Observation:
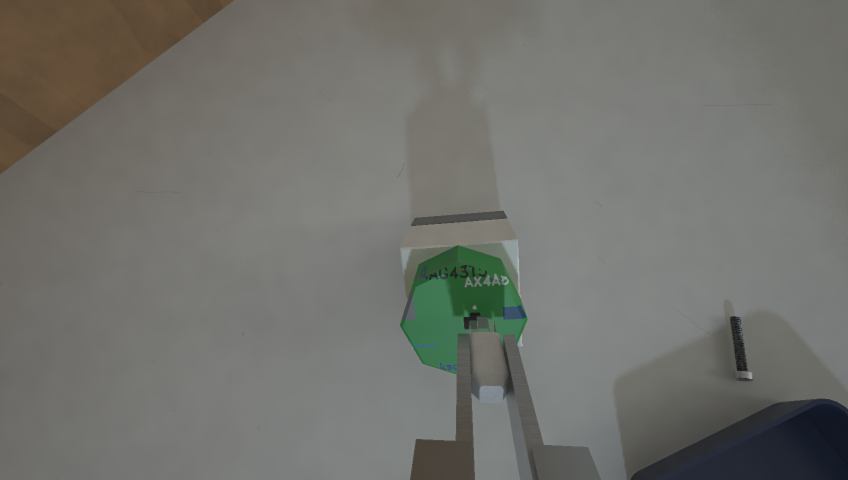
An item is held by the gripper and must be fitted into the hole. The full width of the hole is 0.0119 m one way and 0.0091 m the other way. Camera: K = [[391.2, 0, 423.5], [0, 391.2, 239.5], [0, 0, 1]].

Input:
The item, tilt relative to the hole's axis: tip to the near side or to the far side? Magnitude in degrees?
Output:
near side, 2°
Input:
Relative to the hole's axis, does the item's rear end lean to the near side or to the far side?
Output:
far side
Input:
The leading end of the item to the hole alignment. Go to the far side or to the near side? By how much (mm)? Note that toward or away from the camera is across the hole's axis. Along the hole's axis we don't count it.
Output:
far side, 2.0 mm
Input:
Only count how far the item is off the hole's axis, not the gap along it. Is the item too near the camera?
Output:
Yes
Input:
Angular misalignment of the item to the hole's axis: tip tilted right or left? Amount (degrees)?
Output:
left, 1°
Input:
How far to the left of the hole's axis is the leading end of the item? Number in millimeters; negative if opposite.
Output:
-2.8
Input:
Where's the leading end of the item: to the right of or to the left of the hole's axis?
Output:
right
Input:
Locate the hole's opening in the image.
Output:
[475, 322]
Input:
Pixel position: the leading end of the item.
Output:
[481, 326]
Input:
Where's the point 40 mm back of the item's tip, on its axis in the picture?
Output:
[489, 379]
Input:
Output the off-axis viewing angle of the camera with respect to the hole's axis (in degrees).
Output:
28°
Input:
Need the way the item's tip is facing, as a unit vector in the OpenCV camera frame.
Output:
[0.07, -0.30, 0.95]
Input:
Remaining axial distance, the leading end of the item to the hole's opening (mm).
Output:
7.8 mm
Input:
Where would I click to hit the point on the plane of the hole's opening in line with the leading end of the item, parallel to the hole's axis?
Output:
[480, 318]
